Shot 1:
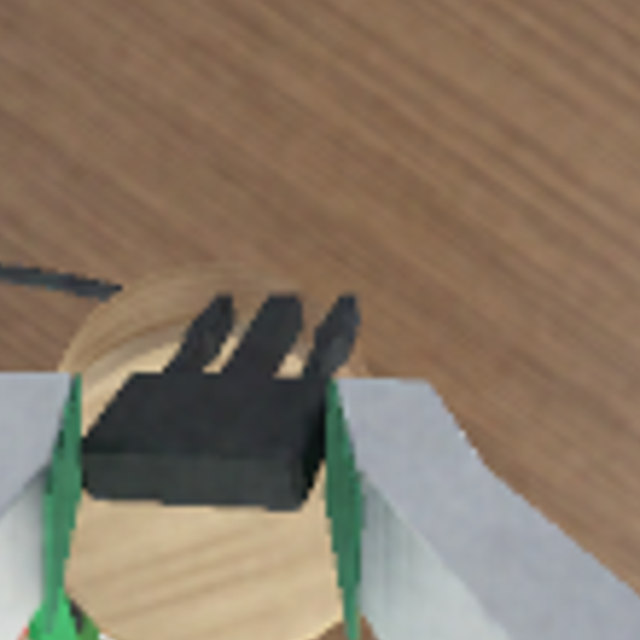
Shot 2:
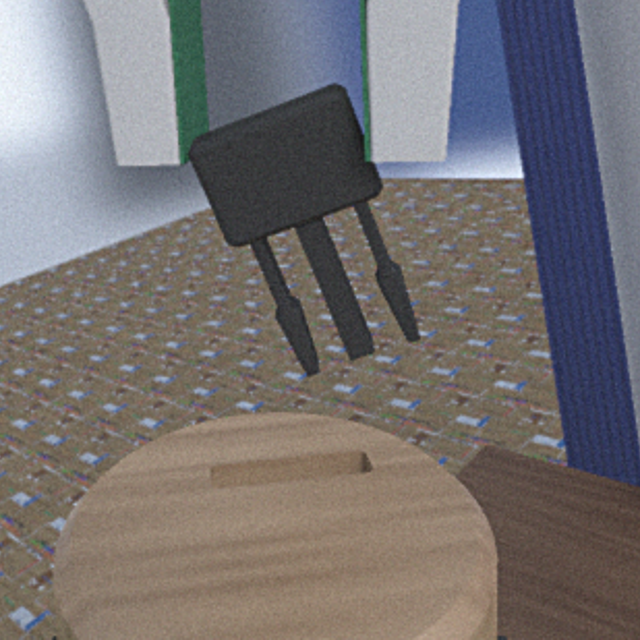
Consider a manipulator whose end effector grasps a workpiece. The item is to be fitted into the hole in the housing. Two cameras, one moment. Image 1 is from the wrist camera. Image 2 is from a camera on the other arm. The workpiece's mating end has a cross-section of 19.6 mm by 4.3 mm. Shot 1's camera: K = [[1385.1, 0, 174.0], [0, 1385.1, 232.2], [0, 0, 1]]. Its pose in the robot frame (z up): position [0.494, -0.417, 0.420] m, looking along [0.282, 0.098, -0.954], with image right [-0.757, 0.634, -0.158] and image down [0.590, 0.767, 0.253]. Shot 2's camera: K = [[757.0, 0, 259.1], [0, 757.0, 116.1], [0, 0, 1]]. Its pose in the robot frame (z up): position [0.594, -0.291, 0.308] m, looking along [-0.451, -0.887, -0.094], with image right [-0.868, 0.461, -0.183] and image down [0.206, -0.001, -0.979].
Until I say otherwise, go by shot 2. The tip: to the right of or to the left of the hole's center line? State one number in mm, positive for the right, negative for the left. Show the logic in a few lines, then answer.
Tip at [362, 351], hole at [291, 468]
Gap along the axis ≈ 7.1 mm
Pushed straight in, it lands at [363, 396]
Its miss has a component of 72.8 px to the right
Scale that way ≈ 7.29 px/mm
Offset = 72.8 / 7.29 = 10.0 mm
Answer: 10.0
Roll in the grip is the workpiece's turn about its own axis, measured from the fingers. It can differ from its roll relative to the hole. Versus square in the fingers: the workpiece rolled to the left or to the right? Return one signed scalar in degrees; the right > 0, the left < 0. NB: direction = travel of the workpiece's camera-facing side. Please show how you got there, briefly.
Across its tip, its midline runs from [307, 369] to [418, 331]
Square in the fingers, that would run from [307, 363] to [419, 337]
So it's rolled about 10° to the right
Answer: 10
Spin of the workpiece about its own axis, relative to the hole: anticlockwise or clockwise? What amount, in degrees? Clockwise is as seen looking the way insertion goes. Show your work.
Across its tip, its midline runs from [307, 369] to [418, 331]
Matched to the hole, that would run from [308, 376] to [415, 326]
So it's rolled about 12° clockwise
Answer: clockwise, 12°
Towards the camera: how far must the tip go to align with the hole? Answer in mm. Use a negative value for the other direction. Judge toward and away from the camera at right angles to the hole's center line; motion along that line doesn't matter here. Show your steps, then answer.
Shot 2: tip at [362, 351], hole at [291, 468]
Shot 1: tip at [287, 308], hole at [222, 442]
Let g be the gap along the axis, d the offset away from shot 2's camera, and s the offset to the right in shot 2
s ≈ 10.0 mm
In shot 2 it looks 15.8 mm out along the axis: 0.86 g + 0.52 d - 0.03 s = 15.8
In shot 1 it looks -15.5 mm out along the axis: 0.38 g - 0.92 d - 0.04 s = -15.5
Solving: g = 7.0 mm, d = 19.3 mm
Answer: 19.3
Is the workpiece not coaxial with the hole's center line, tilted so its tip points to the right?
yes
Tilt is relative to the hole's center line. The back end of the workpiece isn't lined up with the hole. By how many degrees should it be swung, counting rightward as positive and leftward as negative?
+20°
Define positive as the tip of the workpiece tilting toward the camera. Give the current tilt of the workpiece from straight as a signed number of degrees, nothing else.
-8
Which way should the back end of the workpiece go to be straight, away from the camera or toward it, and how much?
Away from the camera, 8 degrees.
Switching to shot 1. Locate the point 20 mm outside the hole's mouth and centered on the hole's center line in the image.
[227, 509]
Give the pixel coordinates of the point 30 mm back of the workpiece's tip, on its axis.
[212, 433]
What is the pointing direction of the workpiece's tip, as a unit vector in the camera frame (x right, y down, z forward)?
[0.33, -0.38, 0.86]
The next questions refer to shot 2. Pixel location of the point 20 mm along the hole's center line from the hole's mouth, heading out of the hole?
[287, 315]
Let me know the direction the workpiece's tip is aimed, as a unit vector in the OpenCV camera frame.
[0.38, 0.91, 0.19]
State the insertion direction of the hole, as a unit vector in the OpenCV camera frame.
[0.03, 0.99, 0.11]
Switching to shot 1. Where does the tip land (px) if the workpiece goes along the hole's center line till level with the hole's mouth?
[283, 292]
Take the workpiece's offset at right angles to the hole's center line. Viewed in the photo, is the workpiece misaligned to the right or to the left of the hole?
Right
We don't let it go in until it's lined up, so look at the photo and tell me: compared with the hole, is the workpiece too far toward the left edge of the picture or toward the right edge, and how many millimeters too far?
Toward the right edge, 10.6 mm
